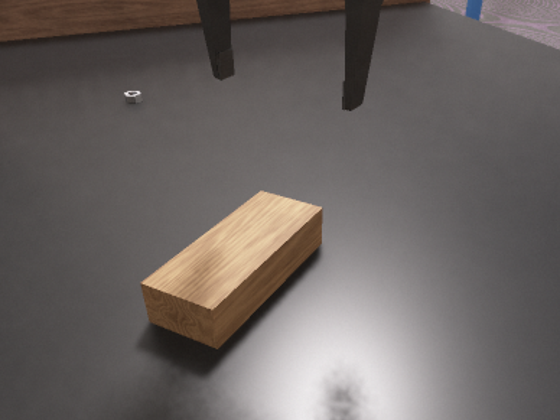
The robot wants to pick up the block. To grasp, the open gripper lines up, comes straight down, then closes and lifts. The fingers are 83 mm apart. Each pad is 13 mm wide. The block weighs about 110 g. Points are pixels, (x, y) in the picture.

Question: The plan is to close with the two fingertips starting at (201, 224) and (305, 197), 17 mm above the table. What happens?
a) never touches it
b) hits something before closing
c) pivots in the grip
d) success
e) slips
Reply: e
